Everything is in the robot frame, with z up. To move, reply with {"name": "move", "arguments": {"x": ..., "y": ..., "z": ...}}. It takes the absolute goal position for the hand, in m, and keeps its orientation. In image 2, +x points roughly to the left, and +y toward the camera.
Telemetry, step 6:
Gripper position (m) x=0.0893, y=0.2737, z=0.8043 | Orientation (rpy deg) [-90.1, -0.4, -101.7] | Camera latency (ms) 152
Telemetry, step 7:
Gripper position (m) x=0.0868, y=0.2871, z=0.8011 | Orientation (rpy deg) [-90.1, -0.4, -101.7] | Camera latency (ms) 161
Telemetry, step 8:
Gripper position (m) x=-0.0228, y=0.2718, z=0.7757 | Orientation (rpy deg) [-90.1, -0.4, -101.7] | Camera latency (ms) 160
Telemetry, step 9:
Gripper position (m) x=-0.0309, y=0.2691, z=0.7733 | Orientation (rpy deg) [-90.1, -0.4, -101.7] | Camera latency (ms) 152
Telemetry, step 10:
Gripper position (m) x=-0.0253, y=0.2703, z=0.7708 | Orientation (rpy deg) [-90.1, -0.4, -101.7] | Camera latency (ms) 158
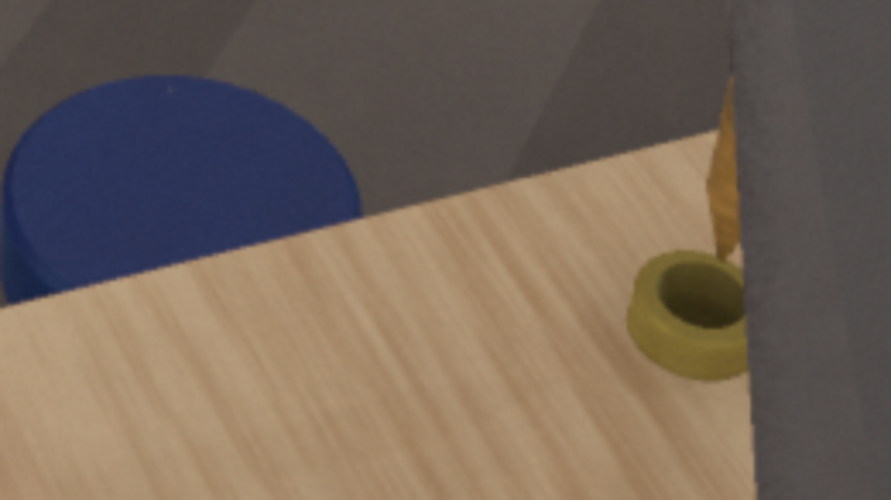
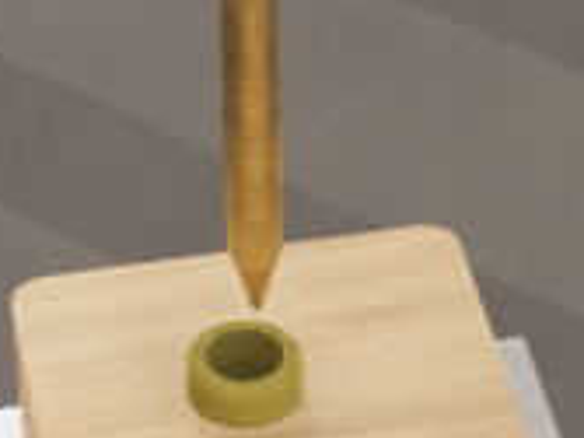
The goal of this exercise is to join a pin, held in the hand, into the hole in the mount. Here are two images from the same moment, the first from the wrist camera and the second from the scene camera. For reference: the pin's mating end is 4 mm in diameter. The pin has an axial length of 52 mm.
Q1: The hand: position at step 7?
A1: x=0.0868, y=0.2871, z=0.8011

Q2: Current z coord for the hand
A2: 0.7708 m

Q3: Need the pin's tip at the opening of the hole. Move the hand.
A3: {"name": "move", "arguments": {"x": -0.0243, "y": 0.2704, "z": 0.7664}}
